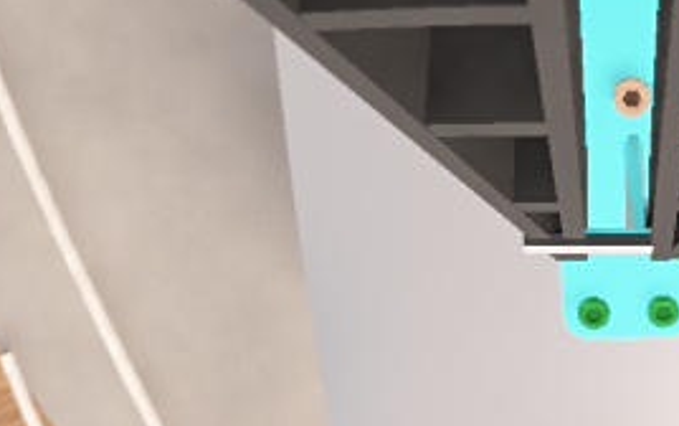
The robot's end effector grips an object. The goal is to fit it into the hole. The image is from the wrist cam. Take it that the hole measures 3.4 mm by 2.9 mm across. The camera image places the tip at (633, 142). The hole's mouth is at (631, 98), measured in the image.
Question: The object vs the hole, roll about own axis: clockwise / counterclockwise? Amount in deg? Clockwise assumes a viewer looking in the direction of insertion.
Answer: Can't tell exactly from this view: somewhere between 9 degrees clockwise and 25 degrees counterclockwise. I'd look again from closer, or from another side.
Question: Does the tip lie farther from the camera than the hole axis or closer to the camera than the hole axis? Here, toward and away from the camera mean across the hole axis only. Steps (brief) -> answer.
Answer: Tip at (633, 142), hole at (631, 98)
Gap along the axis ≈ 15.8 mm
Pushed straight in, it lands at (632, 114)
Its miss has a component of 15.7 px farther from the camera
Scale that way ≈ 5.79 px/mm
Offset = 15.7 / 5.79 = 2.7 mm
Answer: farther
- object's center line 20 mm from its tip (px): (635, 185)
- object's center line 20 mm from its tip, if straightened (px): (634, 185)
